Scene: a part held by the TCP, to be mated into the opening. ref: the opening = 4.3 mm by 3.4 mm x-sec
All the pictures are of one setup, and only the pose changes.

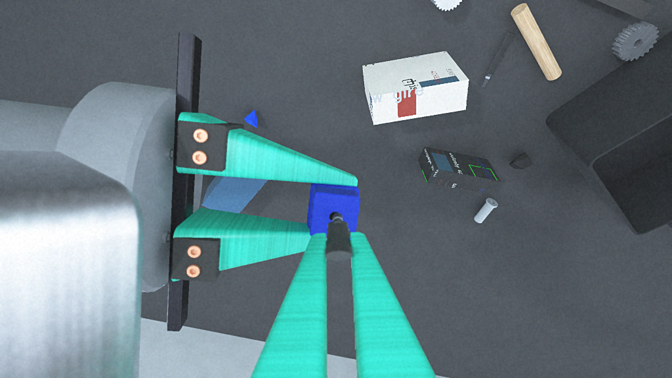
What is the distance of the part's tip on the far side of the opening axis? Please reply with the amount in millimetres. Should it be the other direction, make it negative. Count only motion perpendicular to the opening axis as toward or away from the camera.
0

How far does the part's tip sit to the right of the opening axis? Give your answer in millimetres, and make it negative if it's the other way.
1

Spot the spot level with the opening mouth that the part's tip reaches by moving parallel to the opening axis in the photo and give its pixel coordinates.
(337, 215)

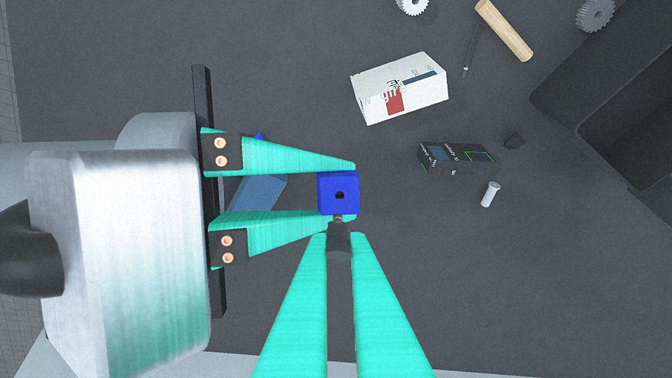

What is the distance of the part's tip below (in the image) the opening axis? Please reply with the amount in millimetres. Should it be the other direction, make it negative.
5

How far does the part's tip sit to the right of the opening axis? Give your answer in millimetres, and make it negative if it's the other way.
-2

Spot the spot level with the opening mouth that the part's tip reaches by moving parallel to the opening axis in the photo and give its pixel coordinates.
(334, 205)

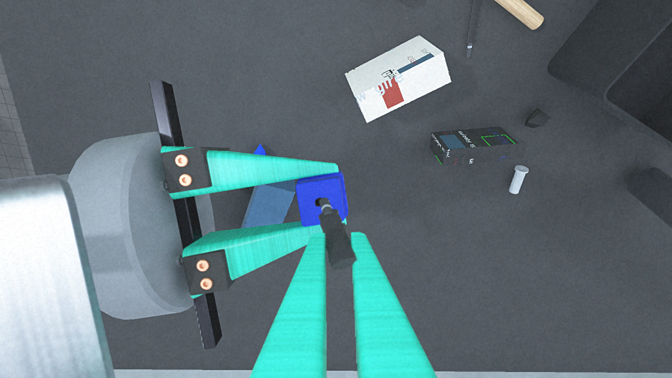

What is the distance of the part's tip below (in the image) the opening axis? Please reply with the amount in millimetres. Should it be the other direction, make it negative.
-2

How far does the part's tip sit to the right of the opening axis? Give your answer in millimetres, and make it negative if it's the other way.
2

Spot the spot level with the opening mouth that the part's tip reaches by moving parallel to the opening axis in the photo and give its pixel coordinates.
(326, 198)

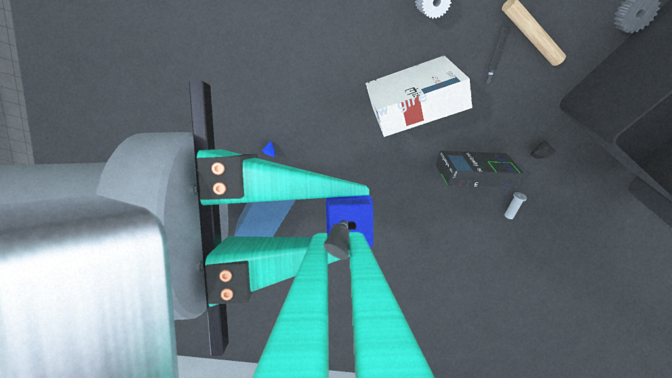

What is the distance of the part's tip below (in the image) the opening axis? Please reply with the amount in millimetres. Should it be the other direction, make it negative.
-3

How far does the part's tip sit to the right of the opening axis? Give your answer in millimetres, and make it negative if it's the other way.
-3

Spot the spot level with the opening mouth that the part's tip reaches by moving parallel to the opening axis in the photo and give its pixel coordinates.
(343, 220)

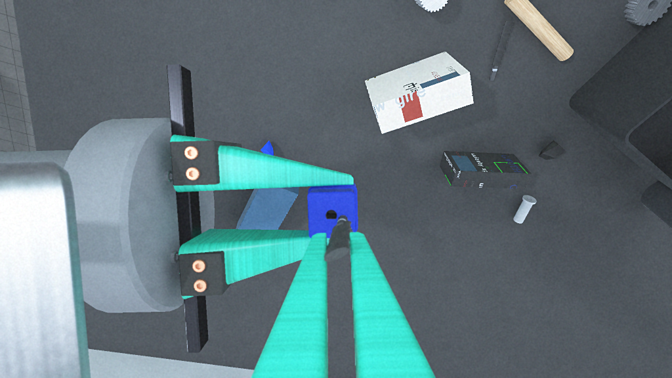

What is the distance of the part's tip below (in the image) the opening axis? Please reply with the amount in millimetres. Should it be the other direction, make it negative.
1

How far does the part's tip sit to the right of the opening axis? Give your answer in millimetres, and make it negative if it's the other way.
5

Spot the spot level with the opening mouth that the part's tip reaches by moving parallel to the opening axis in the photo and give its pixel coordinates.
(343, 219)

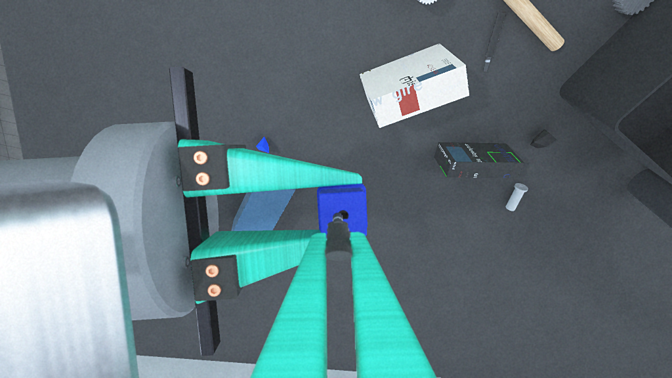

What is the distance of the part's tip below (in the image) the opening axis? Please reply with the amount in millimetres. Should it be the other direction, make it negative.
0

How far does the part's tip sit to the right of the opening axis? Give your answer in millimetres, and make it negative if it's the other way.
-2

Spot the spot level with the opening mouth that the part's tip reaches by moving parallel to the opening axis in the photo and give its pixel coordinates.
(337, 216)

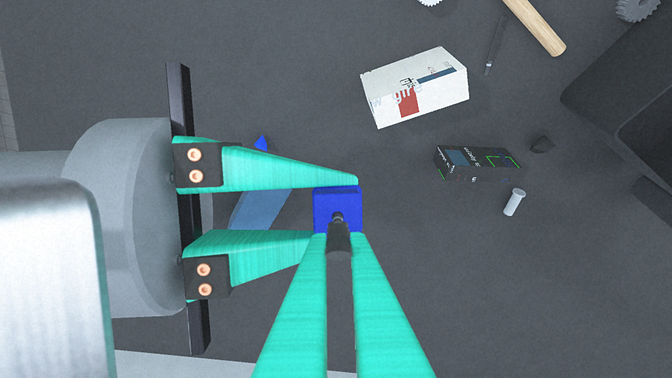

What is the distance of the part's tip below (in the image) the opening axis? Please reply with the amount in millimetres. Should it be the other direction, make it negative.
0

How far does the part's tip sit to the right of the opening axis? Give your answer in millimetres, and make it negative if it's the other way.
0

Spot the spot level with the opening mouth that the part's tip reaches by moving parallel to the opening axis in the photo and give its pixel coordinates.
(337, 217)

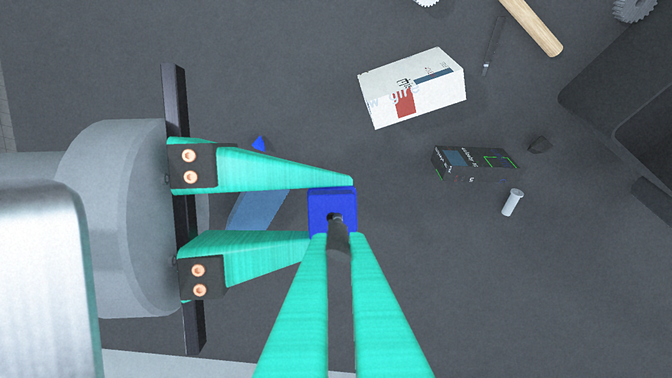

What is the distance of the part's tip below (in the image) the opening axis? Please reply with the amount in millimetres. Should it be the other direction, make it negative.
0

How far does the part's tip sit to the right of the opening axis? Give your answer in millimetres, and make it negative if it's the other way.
2

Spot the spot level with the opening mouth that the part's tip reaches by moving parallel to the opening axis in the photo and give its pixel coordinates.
(337, 216)
